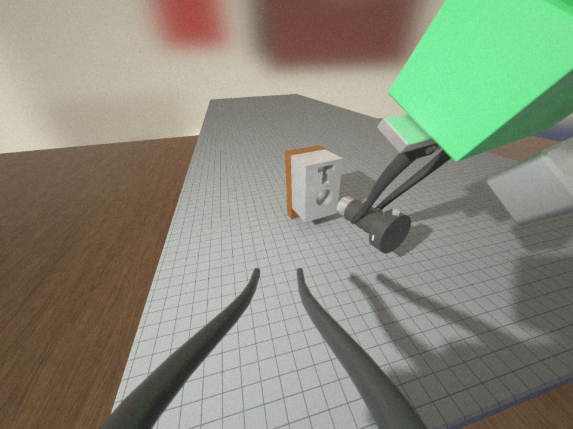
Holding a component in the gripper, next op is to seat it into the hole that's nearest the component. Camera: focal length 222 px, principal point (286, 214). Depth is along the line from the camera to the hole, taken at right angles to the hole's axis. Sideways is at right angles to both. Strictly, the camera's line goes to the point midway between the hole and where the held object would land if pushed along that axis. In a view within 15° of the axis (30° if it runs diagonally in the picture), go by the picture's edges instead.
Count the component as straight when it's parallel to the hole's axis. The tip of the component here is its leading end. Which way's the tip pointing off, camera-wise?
Toward the camera.

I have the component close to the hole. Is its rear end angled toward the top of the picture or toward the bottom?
Top

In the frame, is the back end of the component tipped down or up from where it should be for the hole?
up

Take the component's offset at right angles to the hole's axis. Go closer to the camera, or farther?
Closer.

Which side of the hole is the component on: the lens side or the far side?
the far side

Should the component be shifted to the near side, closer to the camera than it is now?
Yes

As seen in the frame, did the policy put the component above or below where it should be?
Above

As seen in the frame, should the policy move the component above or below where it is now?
Below

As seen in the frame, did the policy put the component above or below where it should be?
Above
